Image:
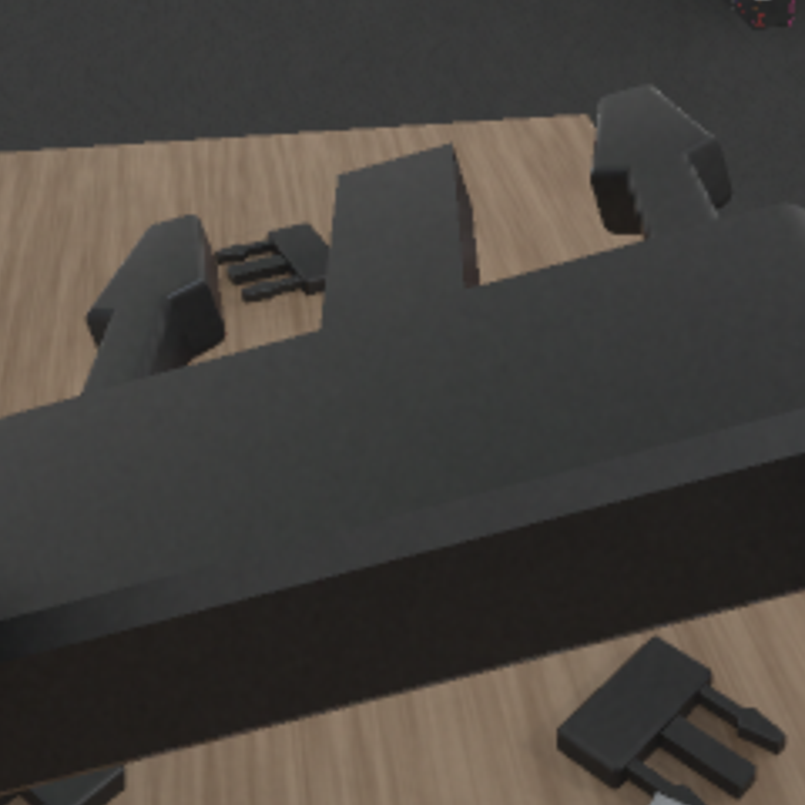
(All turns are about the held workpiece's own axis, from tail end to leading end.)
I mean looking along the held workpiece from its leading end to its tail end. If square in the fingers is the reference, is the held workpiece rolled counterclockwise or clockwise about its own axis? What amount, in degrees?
17° clockwise

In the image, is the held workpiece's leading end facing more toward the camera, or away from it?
away
